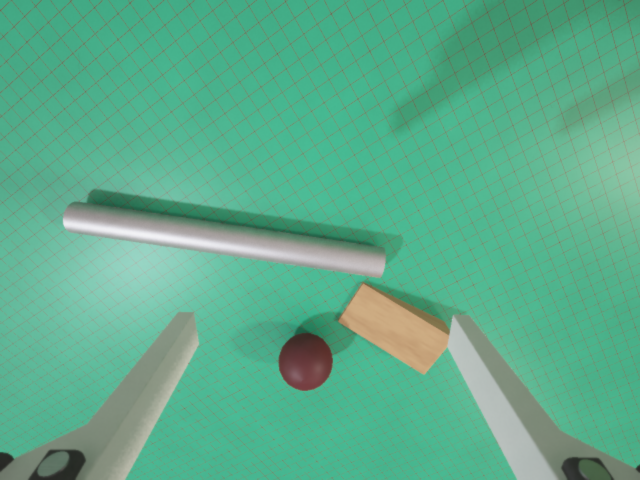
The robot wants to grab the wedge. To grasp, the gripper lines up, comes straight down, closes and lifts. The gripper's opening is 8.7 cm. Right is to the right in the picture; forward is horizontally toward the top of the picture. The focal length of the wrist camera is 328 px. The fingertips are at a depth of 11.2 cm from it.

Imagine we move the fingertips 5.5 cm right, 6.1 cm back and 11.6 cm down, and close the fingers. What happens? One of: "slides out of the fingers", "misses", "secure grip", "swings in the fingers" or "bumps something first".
slides out of the fingers

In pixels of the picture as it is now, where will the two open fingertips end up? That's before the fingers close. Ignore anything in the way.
(338, 301) and (457, 302)

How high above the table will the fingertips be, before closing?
0.7 cm

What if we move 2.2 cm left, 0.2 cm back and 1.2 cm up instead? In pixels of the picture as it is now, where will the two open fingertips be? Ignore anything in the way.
(113, 356) and (392, 360)

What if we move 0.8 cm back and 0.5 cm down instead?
(204, 338) and (442, 341)

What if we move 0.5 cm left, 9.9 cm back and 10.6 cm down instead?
(258, 352) and (373, 353)
